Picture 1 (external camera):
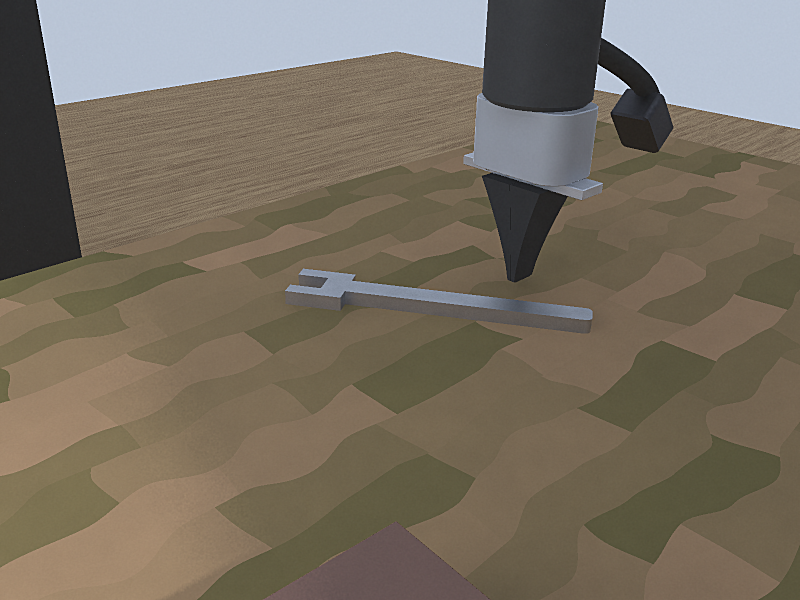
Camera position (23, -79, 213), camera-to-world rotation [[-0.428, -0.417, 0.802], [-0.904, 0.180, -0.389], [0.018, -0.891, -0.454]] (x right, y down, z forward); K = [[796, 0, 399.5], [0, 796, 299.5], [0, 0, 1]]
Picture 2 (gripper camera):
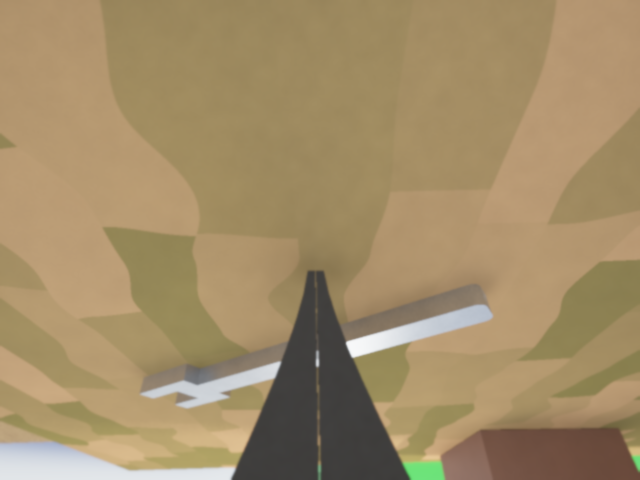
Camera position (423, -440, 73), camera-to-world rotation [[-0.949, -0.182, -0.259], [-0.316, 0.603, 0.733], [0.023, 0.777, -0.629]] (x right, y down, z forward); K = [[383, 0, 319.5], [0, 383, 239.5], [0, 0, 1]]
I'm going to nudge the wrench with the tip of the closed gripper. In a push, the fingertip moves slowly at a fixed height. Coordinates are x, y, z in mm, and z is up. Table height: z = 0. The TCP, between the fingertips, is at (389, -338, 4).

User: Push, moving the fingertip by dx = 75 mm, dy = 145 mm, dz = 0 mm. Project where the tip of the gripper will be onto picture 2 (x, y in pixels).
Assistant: (108, 397)

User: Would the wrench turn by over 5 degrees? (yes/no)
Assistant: no
